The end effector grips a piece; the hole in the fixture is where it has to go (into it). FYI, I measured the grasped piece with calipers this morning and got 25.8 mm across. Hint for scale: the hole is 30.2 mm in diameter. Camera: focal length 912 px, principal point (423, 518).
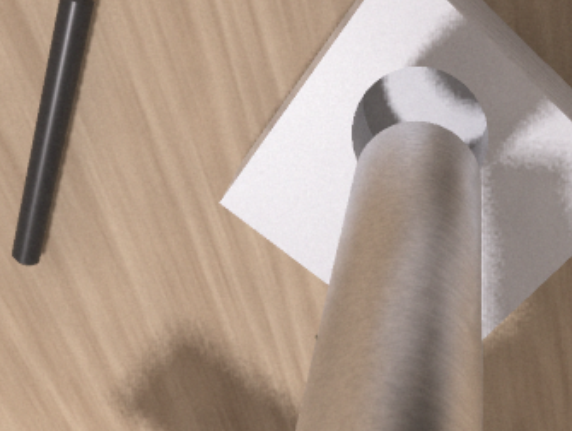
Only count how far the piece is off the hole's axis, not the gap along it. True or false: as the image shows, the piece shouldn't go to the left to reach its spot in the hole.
False
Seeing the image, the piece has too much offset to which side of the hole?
The right
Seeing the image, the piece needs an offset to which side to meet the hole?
The left
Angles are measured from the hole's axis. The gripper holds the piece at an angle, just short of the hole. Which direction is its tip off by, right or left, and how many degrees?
Left, 2 degrees
